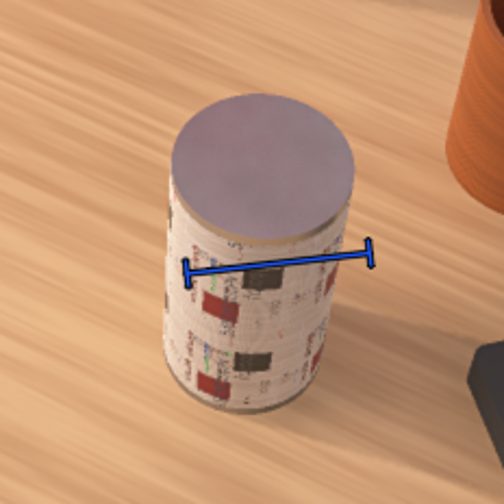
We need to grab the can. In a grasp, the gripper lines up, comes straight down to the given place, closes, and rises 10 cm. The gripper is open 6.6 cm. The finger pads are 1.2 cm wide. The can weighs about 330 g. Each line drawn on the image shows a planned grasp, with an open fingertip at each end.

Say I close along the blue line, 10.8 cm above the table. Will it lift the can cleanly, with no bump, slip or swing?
No.
